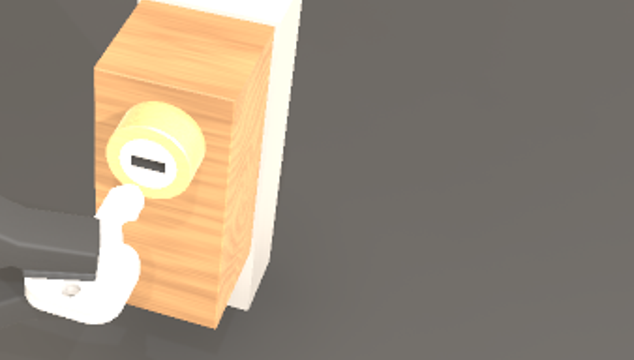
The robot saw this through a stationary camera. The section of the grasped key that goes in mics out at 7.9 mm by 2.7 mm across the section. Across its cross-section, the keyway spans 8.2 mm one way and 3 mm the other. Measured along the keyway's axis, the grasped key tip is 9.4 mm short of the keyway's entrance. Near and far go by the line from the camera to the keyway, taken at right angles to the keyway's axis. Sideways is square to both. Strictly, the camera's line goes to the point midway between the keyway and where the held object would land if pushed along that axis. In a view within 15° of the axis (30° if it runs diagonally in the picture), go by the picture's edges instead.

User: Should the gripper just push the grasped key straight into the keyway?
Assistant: Yes. It's lined up and straight, so push it straight in.
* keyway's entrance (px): [147, 164]
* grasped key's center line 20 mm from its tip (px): [99, 247]
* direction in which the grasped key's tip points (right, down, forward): [0.37, -0.62, 0.69]
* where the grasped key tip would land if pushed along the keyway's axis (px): [147, 164]
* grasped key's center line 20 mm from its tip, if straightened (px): [99, 247]
